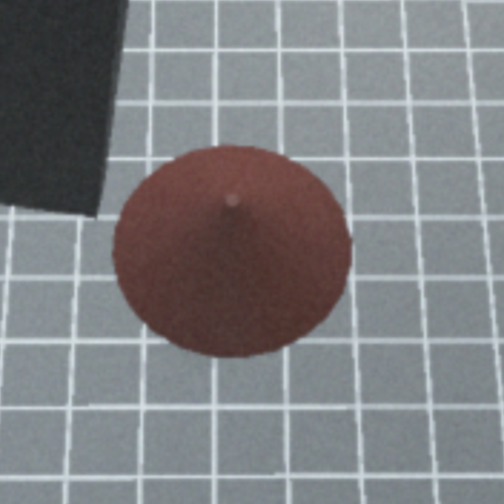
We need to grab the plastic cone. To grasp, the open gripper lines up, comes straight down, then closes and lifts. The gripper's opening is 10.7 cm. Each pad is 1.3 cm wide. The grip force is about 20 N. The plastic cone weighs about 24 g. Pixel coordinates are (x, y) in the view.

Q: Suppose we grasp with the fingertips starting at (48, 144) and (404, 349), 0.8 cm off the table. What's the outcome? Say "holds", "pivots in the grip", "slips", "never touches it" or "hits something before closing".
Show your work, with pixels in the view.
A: Way in: clear.
The fingers overlap it by 1.6 cm from their tips.
They meet a corner or a slope.
That's too steep for friction to hold.
Answer: slips
